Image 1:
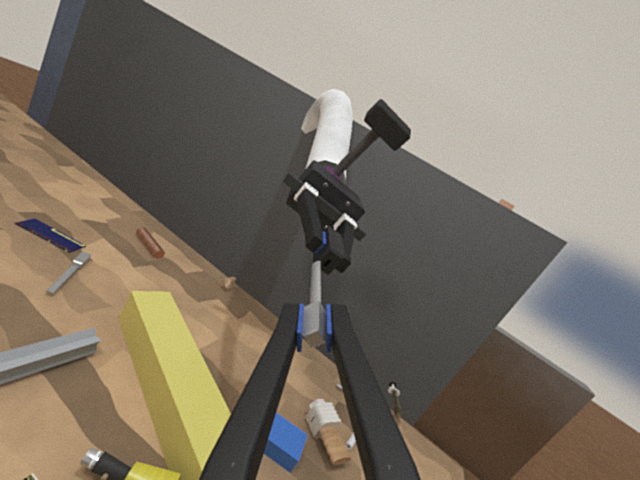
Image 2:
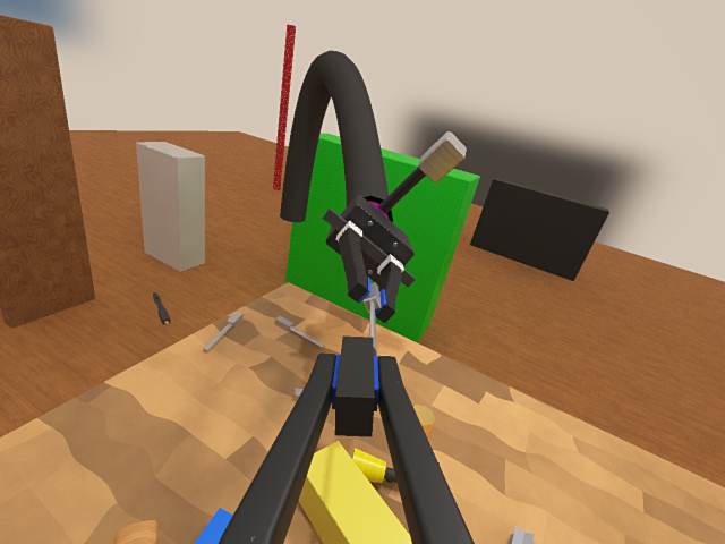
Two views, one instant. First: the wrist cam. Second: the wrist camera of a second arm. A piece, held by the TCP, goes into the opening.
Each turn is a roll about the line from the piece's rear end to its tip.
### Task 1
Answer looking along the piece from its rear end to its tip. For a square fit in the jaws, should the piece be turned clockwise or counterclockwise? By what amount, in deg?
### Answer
clockwise, 29 degrees
